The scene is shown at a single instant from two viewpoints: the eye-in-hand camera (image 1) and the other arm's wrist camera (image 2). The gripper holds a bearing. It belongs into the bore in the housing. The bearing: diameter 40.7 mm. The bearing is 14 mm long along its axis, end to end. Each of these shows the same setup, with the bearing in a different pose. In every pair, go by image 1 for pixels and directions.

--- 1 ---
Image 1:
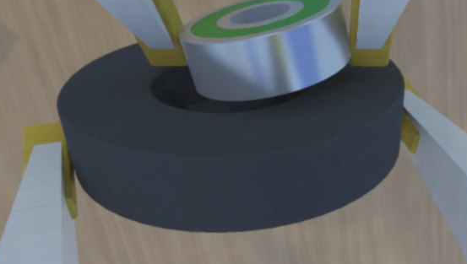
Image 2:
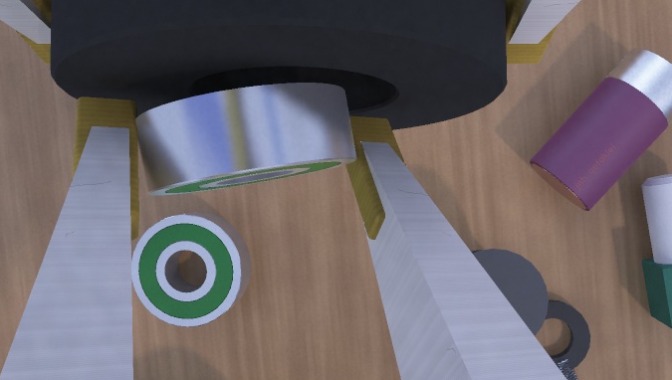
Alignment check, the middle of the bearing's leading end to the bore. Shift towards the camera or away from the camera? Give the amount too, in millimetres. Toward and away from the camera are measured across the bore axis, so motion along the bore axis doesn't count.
Away, 3.2 mm

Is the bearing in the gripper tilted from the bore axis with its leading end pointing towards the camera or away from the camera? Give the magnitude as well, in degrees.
Towards, 2.1°
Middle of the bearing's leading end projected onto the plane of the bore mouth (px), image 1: [274, 80]
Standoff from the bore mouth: 3.8 mm

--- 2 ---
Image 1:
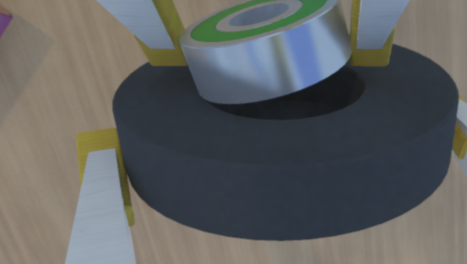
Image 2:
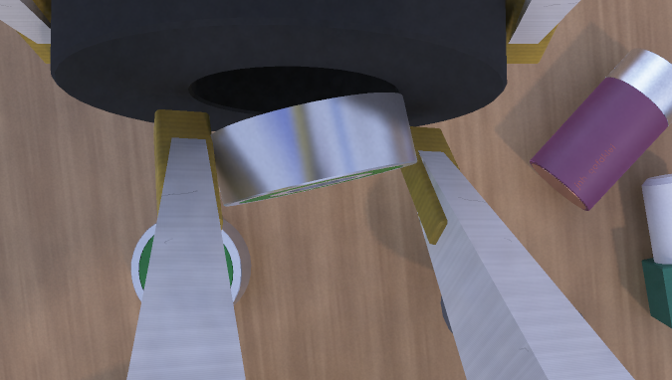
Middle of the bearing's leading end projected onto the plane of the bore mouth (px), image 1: [275, 84]
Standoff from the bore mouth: 4.8 mm

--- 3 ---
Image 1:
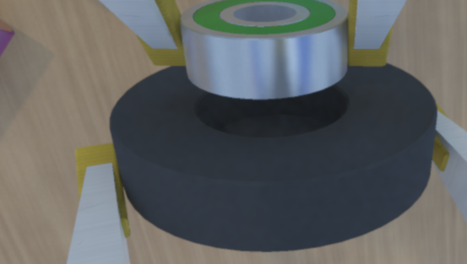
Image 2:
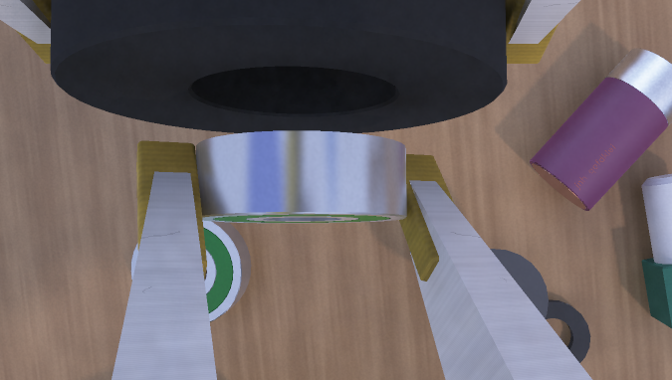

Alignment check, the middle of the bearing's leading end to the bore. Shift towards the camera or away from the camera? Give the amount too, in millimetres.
Away, 4.8 mm

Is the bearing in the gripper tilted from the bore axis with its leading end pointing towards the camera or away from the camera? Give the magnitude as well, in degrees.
0.0°
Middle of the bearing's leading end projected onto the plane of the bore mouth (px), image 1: [270, 109]
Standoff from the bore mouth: 11.8 mm
